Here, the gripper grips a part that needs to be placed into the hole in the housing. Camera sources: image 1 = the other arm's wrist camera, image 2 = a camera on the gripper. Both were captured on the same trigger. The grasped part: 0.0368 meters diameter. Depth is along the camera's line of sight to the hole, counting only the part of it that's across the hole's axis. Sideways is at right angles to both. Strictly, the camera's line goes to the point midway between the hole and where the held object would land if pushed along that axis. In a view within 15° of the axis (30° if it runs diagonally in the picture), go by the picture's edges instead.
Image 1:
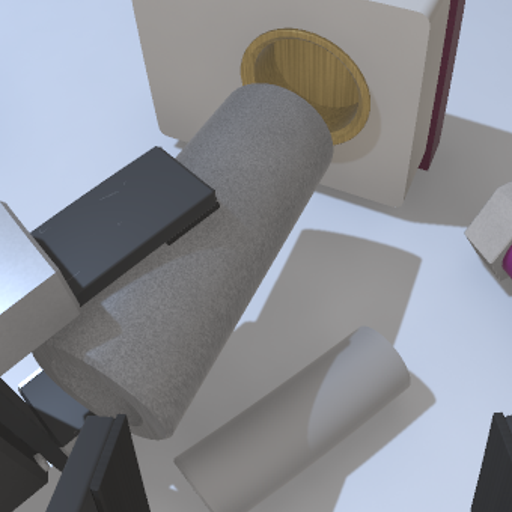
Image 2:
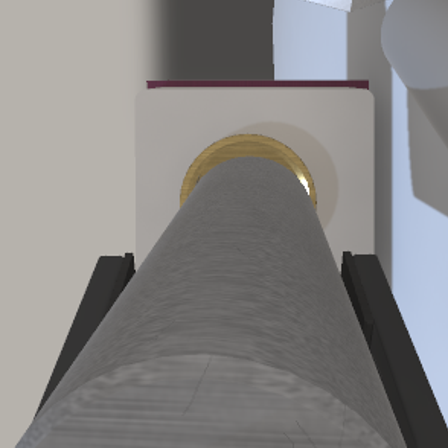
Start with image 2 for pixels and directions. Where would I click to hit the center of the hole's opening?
(248, 202)
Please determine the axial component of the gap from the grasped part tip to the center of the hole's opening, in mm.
21.9
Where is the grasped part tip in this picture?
(250, 221)
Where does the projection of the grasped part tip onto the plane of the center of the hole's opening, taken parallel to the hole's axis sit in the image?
(249, 199)
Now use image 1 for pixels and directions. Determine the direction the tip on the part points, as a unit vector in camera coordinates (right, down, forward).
[0.38, -0.66, 0.65]
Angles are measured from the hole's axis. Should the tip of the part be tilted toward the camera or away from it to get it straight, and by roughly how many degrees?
Toward the camera, 3°
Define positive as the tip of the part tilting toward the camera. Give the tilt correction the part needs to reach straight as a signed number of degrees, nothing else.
3
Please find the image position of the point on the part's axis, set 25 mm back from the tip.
(237, 189)
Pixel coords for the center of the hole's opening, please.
(302, 91)
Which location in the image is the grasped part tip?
(275, 135)
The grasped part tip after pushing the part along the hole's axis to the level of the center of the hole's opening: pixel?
(305, 93)
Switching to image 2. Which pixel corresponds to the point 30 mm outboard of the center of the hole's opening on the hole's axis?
(248, 235)
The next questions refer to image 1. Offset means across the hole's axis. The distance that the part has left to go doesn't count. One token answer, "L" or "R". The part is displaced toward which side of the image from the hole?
R
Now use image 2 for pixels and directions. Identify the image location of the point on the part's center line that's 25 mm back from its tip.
(245, 255)
